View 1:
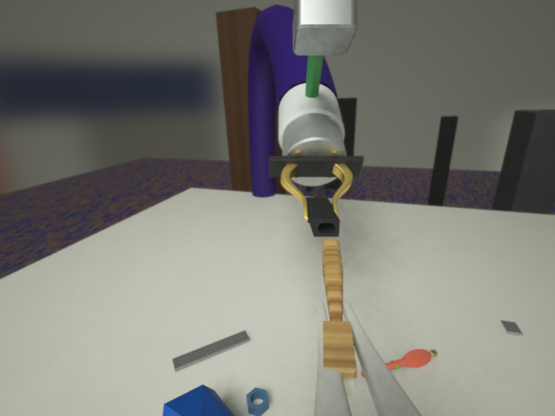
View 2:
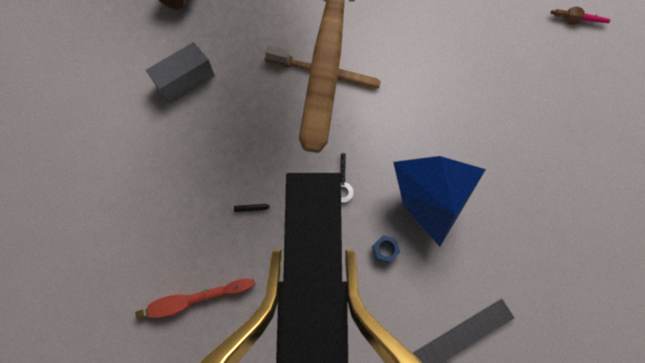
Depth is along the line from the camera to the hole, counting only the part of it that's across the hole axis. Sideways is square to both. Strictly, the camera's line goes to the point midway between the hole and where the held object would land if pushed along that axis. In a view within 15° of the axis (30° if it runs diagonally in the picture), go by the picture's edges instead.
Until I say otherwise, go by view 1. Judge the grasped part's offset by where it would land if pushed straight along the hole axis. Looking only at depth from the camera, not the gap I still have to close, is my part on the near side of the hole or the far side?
It's on the far side.
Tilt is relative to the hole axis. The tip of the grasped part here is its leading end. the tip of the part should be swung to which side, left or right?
left
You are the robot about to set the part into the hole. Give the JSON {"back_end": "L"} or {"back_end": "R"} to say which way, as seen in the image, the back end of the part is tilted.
{"back_end": "L"}
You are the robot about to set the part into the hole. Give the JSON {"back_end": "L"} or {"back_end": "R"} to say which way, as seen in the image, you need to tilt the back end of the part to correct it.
{"back_end": "R"}
